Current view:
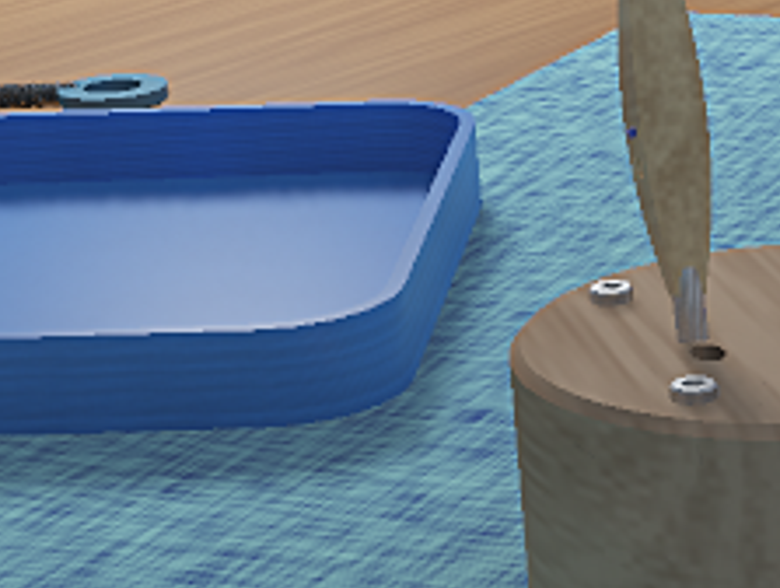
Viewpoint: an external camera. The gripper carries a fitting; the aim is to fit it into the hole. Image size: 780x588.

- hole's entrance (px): (707, 352)
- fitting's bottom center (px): (693, 341)
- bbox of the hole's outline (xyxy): [689, 344, 726, 361]
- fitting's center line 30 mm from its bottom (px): (657, 63)
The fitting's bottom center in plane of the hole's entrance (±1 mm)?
yes
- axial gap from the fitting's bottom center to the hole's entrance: 1 mm
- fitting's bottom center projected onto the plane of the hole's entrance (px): (694, 348)
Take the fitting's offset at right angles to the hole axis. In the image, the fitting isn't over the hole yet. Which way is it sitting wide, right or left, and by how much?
Left, 1 mm
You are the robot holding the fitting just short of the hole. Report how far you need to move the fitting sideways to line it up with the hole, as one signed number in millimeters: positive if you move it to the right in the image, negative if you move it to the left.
+1 mm
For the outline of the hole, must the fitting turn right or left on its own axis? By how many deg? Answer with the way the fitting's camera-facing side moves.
Hard to tell from this view: probably between 12 degrees left and 20 degrees right. I'd look again from closer, or from another side.
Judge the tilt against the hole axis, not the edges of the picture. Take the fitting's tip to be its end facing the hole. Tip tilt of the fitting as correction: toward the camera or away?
As correction, the tip should be tilted 16° away from the camera.
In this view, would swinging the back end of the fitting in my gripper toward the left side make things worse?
Yes
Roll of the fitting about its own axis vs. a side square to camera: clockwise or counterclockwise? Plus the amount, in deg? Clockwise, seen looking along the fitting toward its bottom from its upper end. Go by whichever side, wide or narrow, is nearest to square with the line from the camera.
Unclear from this view: probably between 4 degrees counterclockwise and 37 degrees counterclockwise. A closer look or another angle would help.
